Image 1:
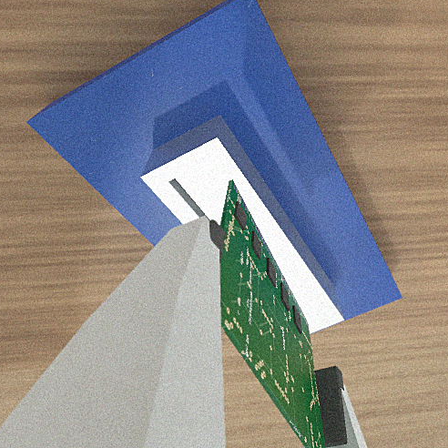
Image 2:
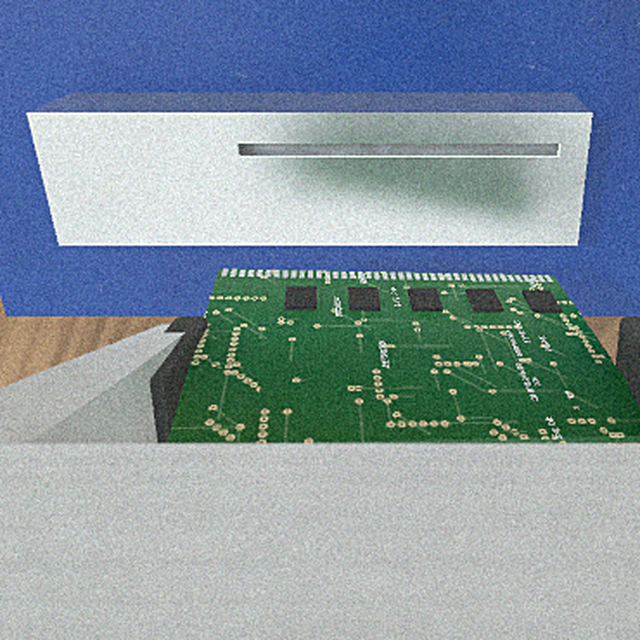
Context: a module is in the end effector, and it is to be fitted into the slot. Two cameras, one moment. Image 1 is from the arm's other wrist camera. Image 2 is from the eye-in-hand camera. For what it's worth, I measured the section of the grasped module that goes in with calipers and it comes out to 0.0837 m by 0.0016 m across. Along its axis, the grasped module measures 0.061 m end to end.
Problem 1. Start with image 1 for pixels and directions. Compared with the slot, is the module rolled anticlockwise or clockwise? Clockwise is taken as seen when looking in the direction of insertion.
Clockwise
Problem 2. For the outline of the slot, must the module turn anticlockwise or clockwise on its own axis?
Anticlockwise
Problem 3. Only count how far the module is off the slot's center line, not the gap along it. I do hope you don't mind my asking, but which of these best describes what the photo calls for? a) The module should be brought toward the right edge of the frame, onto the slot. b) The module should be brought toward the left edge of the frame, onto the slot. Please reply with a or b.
b
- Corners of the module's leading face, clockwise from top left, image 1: (231, 184), (234, 183), (306, 319), (303, 320)
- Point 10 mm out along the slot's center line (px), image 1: (223, 256)
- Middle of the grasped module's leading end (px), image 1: (273, 259)
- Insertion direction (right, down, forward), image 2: [0.00, -0.41, 0.91]
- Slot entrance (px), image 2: (398, 150)
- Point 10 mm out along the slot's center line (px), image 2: (397, 161)
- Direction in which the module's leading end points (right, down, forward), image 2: [-0.13, -0.41, 0.90]
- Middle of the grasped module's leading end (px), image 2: (392, 274)
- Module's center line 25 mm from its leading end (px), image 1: (274, 304)
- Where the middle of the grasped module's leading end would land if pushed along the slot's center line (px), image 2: (395, 235)
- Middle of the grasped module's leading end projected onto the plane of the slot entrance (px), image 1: (269, 223)
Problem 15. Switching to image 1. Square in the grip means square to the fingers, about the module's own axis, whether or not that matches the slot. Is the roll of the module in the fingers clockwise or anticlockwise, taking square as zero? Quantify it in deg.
5° clockwise
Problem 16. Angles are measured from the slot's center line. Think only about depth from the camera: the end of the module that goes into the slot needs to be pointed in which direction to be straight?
Toward the camera
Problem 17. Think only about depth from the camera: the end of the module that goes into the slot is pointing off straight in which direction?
Away from the camera
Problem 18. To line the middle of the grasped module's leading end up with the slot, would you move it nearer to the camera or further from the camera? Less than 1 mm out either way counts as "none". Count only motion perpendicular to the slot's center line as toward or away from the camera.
Further
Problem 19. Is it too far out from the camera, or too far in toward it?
Too far in toward the camera, 11.0 mm.
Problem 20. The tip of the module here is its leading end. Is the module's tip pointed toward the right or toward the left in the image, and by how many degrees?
Toward the right, 4°
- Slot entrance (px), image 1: (224, 241)
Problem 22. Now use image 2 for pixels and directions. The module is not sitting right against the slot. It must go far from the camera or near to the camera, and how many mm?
Near to the camera, by 24.9 mm.
